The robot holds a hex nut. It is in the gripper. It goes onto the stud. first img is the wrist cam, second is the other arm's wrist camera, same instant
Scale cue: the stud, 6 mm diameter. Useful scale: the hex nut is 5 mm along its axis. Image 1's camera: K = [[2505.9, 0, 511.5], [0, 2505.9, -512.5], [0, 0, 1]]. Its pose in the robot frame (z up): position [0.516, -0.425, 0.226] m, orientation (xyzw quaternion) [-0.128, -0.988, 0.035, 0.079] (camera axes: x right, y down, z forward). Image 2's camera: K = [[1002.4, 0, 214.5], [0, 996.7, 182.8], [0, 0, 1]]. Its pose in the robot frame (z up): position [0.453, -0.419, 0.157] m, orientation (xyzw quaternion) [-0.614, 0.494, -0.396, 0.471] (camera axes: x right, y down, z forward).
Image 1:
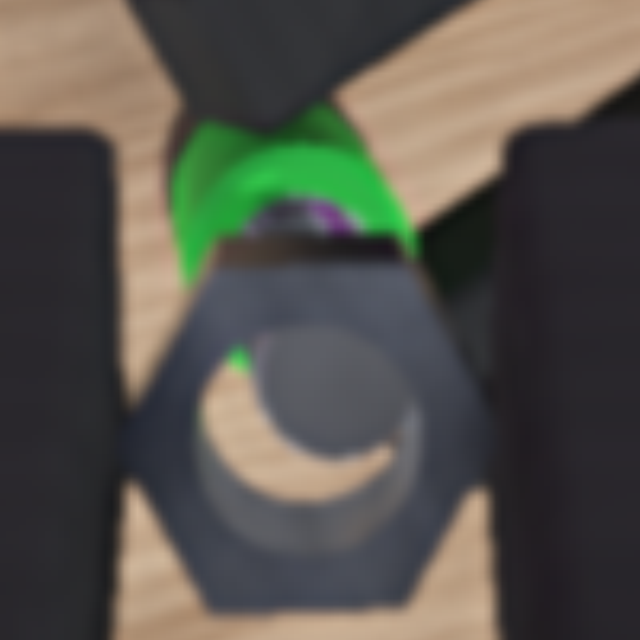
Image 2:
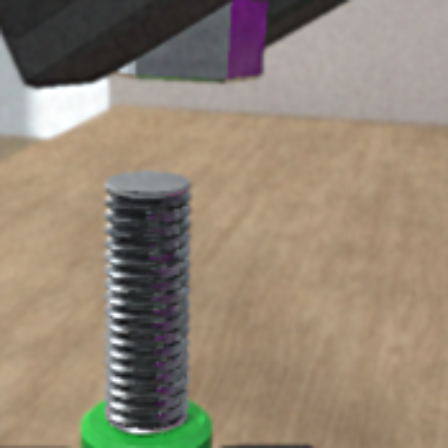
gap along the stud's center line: 7 mm
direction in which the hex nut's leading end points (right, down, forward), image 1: [-0.08, 0.09, 0.99]
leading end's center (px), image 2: (178, 75)
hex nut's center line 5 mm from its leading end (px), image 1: (308, 438)
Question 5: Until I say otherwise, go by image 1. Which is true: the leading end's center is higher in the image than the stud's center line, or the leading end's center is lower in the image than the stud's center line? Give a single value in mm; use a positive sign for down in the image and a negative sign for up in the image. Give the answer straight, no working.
-1
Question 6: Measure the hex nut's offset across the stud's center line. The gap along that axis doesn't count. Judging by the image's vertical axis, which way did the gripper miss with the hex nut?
Up
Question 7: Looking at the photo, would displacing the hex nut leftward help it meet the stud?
No
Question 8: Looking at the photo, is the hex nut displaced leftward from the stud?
Yes
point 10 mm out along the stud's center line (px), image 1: (373, 460)
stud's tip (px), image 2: (148, 181)
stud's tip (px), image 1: (341, 375)
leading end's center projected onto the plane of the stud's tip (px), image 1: (291, 338)
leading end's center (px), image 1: (308, 391)
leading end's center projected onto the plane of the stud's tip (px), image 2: (177, 178)
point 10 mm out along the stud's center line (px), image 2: (149, 30)
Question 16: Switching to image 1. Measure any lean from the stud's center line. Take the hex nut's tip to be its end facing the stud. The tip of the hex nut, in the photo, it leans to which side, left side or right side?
right
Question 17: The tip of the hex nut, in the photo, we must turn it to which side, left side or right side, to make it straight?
left
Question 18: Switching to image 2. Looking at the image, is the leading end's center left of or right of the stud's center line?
right
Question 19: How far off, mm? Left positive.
-2 mm
